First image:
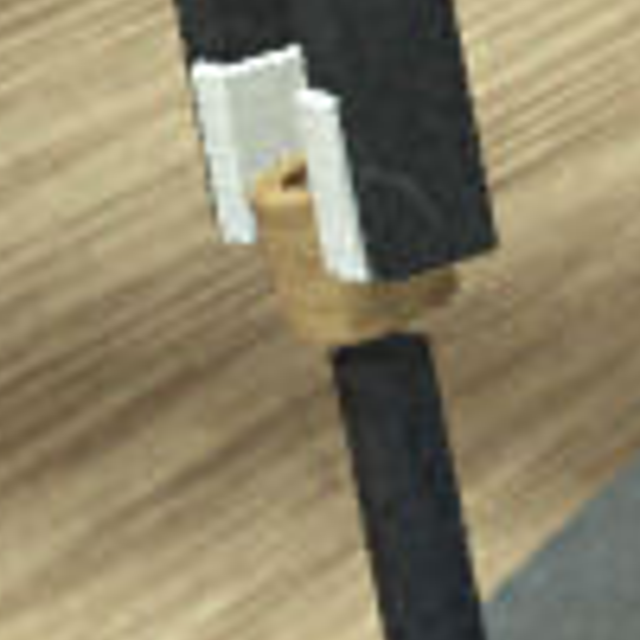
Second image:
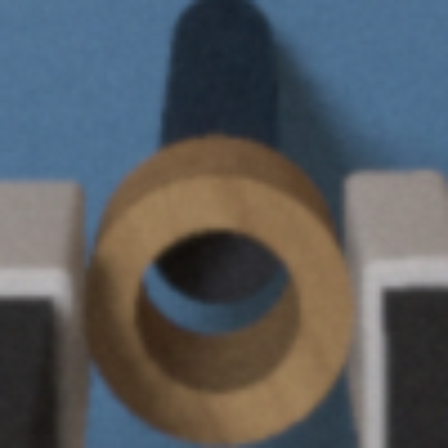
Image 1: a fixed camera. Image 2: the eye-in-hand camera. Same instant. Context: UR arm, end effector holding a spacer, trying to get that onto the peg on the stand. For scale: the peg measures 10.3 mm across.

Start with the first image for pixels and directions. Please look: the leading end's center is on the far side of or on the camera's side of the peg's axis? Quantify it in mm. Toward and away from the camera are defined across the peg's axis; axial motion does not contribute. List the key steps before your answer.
The first image: leading end at (375, 310), peg at (380, 348)
The second image: leading end at (216, 259), peg at (216, 238)
Let g be the gap along the axis, d the offset away from the first image's camera, and s the offset to the right in the first image
s ≈ 0.2 mm
In the first image it looks 3.8 mm out along the axis: 0.96 g + 0.28 d = 3.8
In the second image it looks 0.0 mm across the axis (right is positive): 0.94 d - 0.35 s = 0.0
Solving: g = 3.9 mm, d = 0.1 mm
=> 0.1 mm to the far side
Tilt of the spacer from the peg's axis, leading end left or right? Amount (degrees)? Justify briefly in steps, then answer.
Leading end at (375, 310)
10 mm back along its center line: (347, 217)
If it were straight, that would be at (357, 214)
The difference has a component of 10.8 px left
At about 10.05 px/mm, that's 10.8 / 10.05 = 1.1 mm
Its rear end leans asin(1.1 / 10) = 6° that way, so its leading end points right
=> 6° right
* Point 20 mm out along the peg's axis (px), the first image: (344, 155)
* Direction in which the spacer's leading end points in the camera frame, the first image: [0.29, 0.95, 0.16]
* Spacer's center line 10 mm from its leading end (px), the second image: (217, 292)
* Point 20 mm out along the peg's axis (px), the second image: (213, 337)
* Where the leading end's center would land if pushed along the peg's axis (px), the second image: (216, 241)
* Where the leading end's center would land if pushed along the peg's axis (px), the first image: (382, 347)
